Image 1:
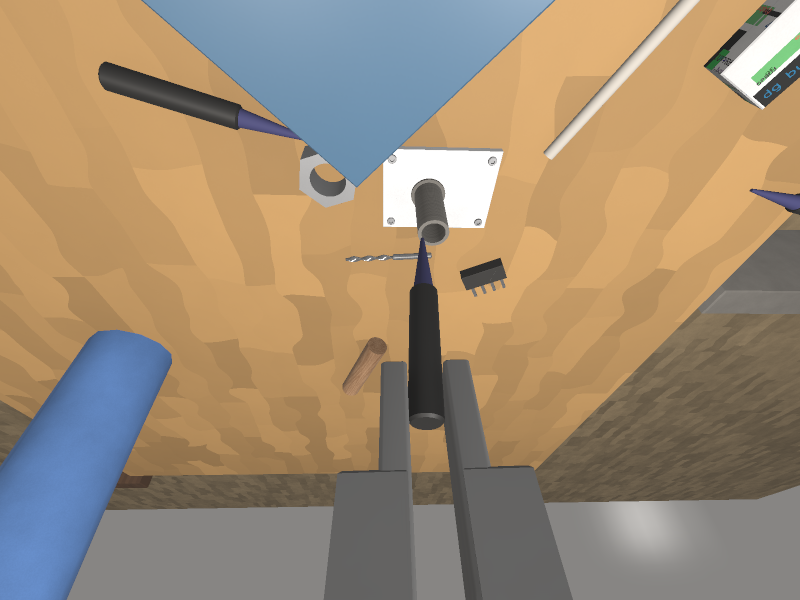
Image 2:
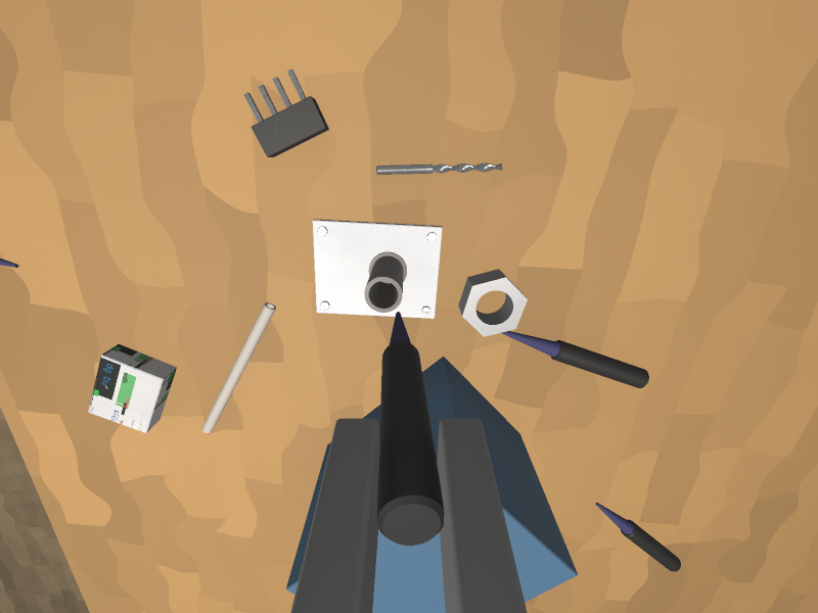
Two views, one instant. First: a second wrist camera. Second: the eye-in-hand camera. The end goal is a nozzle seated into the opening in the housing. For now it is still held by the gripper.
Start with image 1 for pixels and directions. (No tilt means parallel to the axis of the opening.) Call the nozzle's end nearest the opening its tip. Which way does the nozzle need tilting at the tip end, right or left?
Left
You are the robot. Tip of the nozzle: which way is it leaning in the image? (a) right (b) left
a
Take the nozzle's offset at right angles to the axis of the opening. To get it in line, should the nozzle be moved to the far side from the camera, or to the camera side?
To the far side from the camera, 5.7 mm.
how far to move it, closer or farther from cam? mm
farther, 5.7 mm
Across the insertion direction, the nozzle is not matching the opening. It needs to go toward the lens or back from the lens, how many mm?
Back from the lens, 5.7 mm.
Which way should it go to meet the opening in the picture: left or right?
Right
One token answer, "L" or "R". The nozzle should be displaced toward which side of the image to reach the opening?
R
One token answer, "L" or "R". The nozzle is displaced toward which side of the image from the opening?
L
